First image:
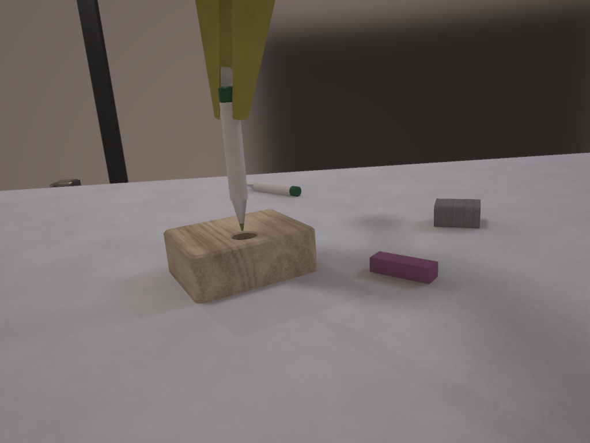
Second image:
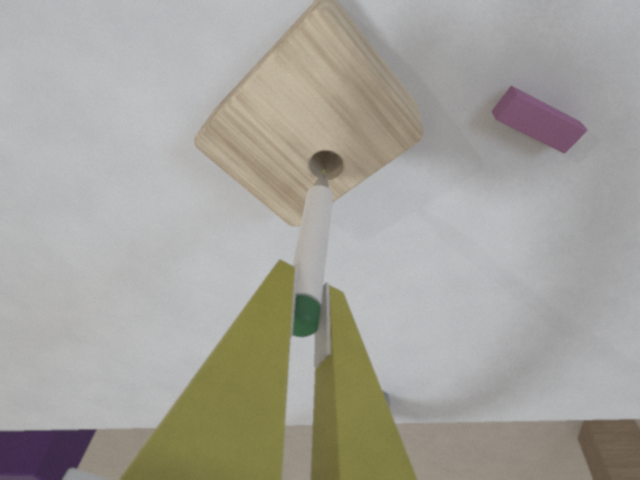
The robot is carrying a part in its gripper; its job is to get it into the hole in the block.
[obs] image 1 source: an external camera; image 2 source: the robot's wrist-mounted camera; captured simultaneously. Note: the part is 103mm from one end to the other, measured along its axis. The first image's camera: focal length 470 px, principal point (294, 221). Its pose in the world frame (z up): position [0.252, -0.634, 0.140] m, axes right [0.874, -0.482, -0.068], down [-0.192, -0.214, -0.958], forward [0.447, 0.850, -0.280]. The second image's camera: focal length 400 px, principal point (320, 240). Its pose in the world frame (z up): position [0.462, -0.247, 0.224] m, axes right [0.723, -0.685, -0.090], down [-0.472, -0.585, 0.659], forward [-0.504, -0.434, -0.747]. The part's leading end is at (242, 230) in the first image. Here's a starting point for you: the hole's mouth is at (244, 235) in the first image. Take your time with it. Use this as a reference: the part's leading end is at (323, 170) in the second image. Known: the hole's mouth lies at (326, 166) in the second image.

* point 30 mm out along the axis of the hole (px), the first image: (240, 196)
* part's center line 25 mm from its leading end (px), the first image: (239, 197)
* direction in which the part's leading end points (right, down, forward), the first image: [0.07, 0.96, 0.28]
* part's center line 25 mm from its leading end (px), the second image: (319, 197)
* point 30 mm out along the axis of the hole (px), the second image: (321, 198)
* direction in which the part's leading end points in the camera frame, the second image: [0.09, -0.66, 0.75]
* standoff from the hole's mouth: 3.6 mm
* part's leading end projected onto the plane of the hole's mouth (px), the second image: (324, 167)
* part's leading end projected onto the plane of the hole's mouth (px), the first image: (242, 235)
